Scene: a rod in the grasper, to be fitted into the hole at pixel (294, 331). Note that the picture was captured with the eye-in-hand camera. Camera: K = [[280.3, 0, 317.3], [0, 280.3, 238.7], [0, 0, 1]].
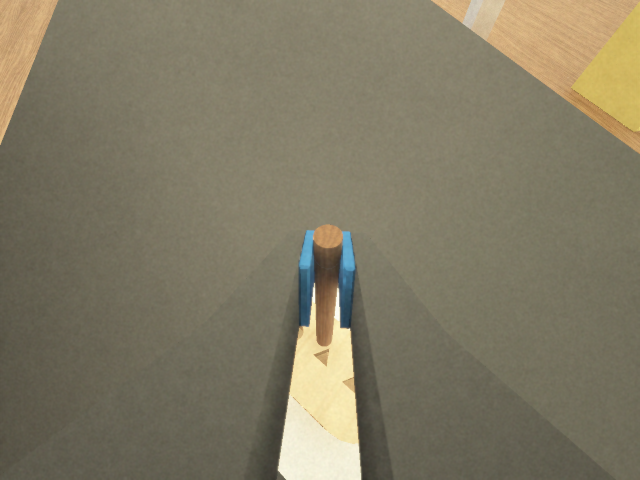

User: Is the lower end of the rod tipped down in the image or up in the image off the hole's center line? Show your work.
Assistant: Lower end at (324, 338)
50 mm back along its center line: (326, 273)
If it were straight, that would be at (334, 290)
The difference has a component of 16.5 px up in the image
At about 3.7 px/mm, that's 16.5 / 3.7 = 4.5 mm
Its back end leans asin(4.5 / 50) = 5° that way, so its lower end points down in the image
Answer: Down

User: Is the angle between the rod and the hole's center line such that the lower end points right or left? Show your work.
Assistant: Lower end at (324, 338)
50 mm back along its center line: (326, 273)
If it were straight, that would be at (334, 290)
The difference has a component of 7.8 px left
At about 3.99 px/mm, that's 7.8 / 3.99 = 2.0 mm
Its back end leans asin(2.0 / 50) = 2° that way, so its lower end points right
Answer: Right

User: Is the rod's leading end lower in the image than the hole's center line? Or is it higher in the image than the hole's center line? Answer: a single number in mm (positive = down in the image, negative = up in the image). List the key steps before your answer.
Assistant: Lower end at (324, 338), hole at (294, 331)
Gap along the axis ≈ 0.5 mm
Pushed straight in, it lands at (324, 338)
Its miss has a component of 7.3 px down in the image
Scale that way ≈ 2.57 px/mm
Offset = 7.3 / 2.57 = 2.8 mm
Answer: +2.8

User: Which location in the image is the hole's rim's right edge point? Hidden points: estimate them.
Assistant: (303, 331)

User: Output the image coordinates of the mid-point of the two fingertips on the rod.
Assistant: (327, 256)

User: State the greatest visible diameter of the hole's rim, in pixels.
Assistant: 19

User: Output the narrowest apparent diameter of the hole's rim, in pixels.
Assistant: 18

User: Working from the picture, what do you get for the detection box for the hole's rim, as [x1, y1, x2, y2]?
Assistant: [285, 322, 303, 340]

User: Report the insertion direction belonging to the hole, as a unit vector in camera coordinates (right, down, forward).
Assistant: [-0.03, 0.54, 0.84]

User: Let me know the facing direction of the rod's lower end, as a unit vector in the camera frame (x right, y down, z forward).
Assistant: [0.01, 0.61, 0.79]
